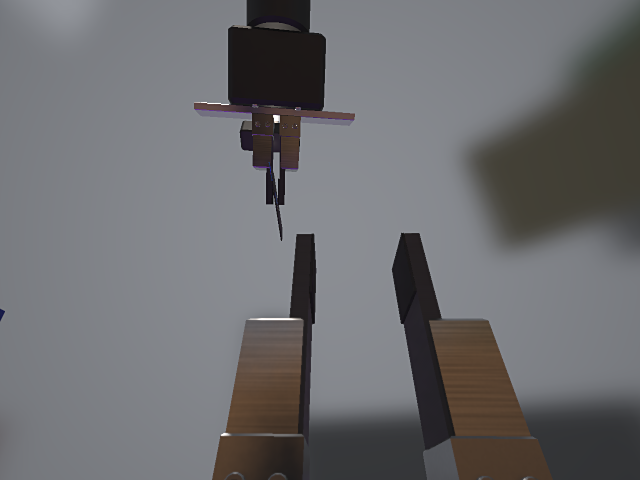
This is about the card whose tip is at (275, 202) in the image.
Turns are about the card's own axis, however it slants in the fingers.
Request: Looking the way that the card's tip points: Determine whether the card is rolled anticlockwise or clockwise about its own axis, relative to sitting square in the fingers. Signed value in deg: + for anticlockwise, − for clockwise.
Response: -10

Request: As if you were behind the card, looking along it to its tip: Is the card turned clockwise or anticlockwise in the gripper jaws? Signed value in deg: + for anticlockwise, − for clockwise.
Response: -10

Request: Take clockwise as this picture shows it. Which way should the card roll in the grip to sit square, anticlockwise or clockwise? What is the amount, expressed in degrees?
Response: Clockwise, 10°
